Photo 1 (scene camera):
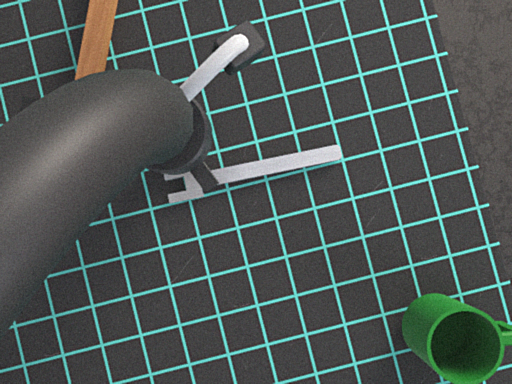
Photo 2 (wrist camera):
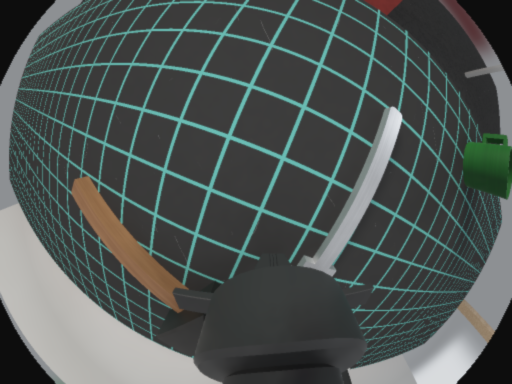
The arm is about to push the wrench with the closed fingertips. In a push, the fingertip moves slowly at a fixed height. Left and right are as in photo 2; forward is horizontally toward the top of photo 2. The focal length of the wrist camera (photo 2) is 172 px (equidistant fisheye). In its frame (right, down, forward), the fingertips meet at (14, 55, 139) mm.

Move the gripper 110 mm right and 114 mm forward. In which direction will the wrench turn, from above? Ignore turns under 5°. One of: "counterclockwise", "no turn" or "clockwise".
clockwise

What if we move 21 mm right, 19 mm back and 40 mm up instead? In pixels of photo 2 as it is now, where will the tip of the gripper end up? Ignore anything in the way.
(302, 304)

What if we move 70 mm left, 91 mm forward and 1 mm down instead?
(183, 146)
